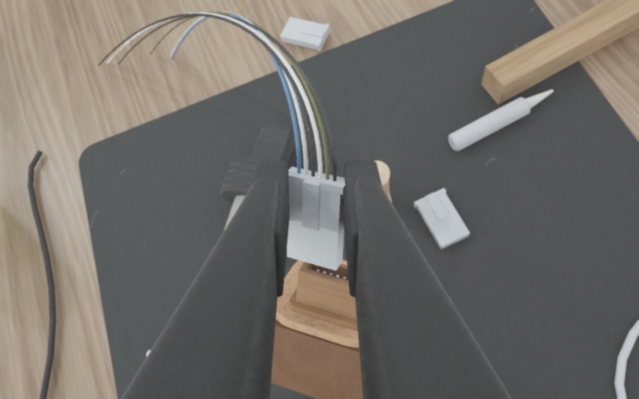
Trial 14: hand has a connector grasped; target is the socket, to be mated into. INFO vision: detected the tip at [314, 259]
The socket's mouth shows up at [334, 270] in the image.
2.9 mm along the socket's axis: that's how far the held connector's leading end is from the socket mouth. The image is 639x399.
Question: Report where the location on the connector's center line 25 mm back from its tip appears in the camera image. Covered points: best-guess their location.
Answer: [316, 180]

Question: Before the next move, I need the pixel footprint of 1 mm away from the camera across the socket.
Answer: 2.2

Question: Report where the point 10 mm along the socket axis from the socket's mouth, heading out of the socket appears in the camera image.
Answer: [338, 242]

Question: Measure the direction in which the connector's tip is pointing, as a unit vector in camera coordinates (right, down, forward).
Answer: [-0.02, 0.88, 0.48]

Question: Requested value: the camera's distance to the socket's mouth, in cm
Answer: 14.6 cm

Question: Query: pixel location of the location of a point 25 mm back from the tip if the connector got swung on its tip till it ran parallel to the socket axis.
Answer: [321, 181]

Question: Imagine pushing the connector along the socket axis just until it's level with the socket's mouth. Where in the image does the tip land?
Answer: [313, 268]

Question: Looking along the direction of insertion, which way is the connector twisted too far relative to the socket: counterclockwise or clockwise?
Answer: clockwise

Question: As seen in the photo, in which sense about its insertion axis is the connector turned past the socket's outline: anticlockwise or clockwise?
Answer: clockwise

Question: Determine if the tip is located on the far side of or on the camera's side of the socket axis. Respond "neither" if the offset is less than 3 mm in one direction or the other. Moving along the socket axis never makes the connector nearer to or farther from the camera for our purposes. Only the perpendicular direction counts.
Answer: neither

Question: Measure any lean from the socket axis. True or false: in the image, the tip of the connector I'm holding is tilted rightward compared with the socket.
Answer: True

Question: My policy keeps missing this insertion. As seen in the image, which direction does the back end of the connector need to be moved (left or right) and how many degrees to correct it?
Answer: Right, 3 degrees

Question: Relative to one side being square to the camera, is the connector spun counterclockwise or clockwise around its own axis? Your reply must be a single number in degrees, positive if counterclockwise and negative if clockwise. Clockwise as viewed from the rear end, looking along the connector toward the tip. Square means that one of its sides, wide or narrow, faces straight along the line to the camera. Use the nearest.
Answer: -23

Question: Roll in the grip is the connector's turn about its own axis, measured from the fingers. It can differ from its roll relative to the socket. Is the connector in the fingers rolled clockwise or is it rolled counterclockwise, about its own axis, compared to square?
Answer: Clockwise
